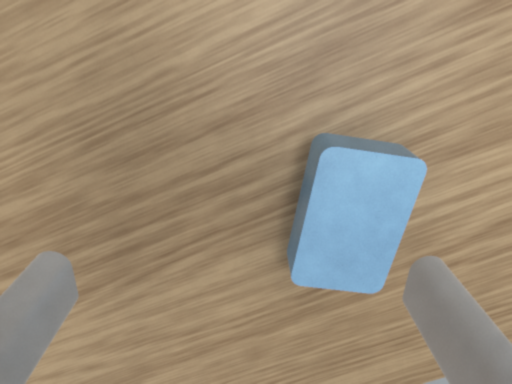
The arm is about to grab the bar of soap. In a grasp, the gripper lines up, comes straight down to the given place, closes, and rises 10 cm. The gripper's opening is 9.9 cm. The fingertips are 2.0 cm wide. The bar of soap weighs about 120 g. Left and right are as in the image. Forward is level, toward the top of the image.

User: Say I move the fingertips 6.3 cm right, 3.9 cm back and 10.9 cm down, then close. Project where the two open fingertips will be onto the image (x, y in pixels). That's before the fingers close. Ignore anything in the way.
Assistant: (268, 215) and (424, 218)

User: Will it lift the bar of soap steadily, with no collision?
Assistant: Yes
